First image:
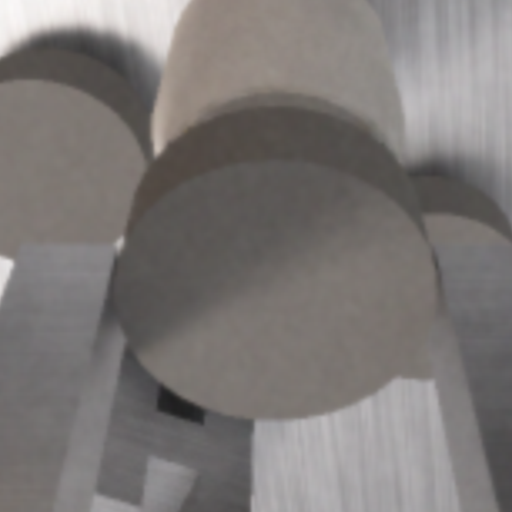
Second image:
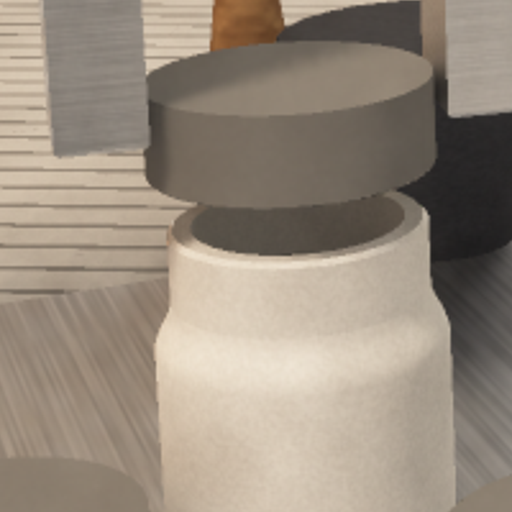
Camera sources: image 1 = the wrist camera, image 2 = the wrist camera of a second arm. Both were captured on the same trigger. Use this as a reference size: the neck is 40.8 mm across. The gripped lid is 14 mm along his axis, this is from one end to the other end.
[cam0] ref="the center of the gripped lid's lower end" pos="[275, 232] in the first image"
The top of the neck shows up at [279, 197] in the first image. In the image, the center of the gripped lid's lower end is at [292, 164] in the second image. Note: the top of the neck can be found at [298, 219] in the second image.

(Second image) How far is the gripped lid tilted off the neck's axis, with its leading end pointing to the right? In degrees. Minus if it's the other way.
0

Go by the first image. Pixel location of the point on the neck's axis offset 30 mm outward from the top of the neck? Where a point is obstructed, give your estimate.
[279, 333]

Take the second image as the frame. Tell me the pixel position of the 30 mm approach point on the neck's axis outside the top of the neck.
[289, 34]

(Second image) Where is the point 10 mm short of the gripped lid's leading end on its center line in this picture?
[289, 102]

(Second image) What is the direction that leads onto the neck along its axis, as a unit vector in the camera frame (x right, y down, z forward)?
[0.02, 0.98, 0.19]

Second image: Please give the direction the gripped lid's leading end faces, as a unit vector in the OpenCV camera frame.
[0.02, 0.98, 0.19]

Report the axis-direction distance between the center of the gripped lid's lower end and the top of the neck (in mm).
9

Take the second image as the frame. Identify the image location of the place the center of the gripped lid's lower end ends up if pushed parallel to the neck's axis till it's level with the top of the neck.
[294, 220]

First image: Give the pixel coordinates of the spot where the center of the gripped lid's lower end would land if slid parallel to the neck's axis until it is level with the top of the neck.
[275, 197]
